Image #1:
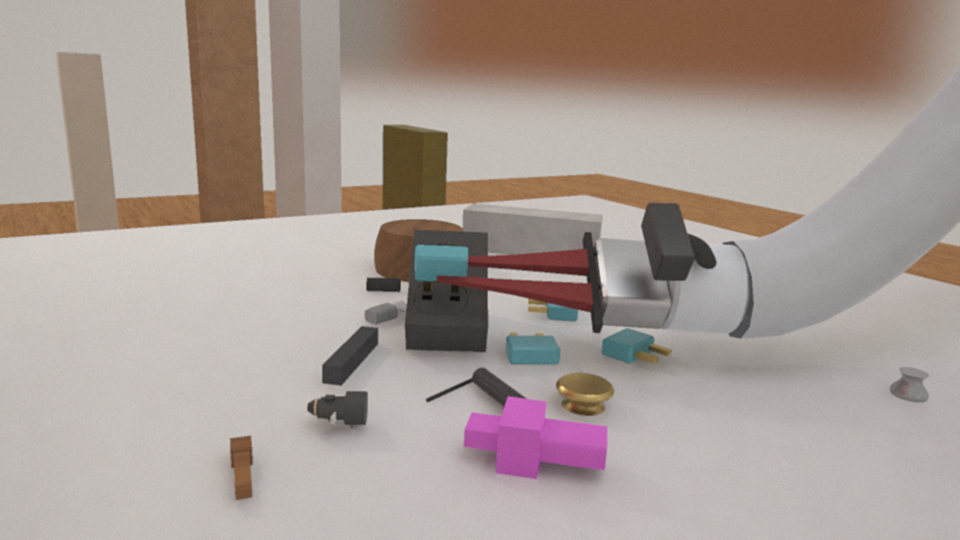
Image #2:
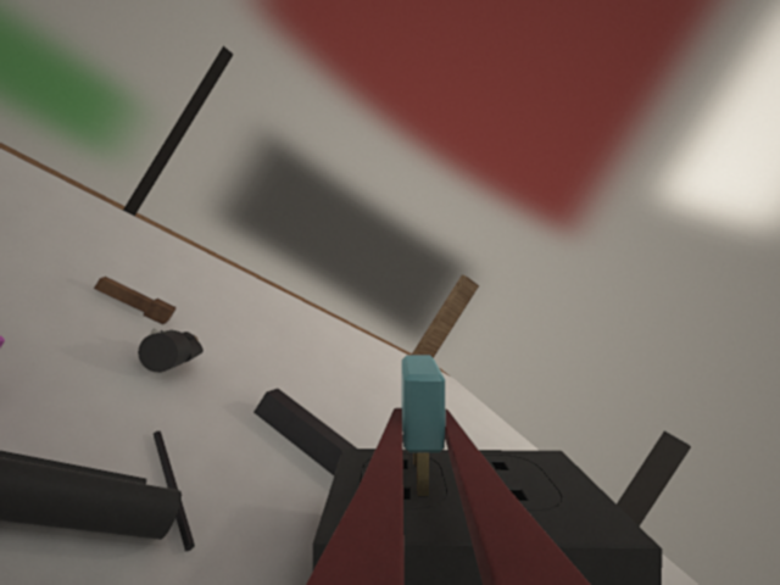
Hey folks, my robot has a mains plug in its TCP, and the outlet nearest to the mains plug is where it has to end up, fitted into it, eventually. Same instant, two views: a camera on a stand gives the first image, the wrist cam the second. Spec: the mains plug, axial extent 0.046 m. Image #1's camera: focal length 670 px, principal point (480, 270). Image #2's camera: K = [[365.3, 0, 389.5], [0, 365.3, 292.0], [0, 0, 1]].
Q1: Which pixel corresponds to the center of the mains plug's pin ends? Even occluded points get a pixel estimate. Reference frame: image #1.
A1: (441, 290)
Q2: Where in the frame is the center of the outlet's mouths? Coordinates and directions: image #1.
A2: (440, 297)
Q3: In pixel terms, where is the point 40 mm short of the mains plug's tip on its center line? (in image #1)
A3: (441, 256)
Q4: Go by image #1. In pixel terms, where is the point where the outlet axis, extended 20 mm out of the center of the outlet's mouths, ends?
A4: (441, 281)
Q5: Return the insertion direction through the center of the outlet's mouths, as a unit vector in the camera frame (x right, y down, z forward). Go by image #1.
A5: [-0.05, 0.67, 0.74]
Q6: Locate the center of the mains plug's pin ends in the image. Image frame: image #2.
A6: (420, 477)
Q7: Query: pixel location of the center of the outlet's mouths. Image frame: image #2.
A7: (402, 477)
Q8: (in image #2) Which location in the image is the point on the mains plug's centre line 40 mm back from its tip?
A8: (420, 377)
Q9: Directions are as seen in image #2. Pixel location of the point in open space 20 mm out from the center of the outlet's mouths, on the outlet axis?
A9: (402, 427)
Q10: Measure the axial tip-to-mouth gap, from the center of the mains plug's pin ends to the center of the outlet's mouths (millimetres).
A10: 0.2 mm
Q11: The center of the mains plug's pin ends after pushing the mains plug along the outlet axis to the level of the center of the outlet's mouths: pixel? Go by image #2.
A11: (420, 477)
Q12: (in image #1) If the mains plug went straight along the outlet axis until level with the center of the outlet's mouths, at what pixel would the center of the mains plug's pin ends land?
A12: (441, 290)
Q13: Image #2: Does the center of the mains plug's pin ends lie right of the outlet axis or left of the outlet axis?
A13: Right
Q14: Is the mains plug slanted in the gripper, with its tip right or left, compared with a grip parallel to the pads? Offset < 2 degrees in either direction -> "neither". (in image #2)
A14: neither
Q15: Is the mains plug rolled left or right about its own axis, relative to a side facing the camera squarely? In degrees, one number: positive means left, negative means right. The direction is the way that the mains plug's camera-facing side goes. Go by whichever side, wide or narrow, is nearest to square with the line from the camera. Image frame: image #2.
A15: -4
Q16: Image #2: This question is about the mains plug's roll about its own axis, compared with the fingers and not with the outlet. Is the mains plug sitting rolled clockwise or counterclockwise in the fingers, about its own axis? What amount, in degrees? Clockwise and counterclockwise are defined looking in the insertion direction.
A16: Counterclockwise, 1 degree
